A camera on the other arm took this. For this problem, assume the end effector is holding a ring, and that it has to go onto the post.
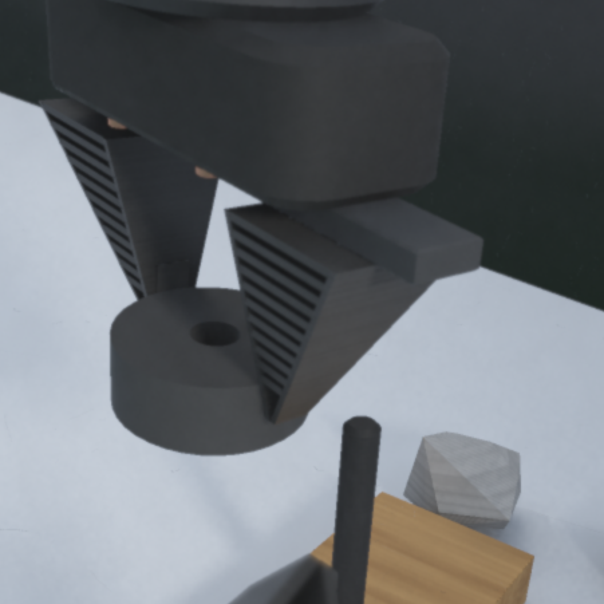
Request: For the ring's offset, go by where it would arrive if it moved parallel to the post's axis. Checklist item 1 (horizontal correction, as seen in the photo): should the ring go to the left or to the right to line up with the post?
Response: Right
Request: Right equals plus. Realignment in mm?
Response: 35 mm
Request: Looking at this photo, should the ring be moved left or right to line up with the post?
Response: It should be moved right.
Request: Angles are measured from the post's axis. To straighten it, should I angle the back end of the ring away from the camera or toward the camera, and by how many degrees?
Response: Away from the camera, 3 degrees
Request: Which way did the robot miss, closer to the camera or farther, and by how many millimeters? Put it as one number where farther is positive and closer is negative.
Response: -6 mm
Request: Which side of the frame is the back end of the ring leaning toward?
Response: Right
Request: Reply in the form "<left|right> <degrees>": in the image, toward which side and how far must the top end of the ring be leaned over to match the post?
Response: left 2
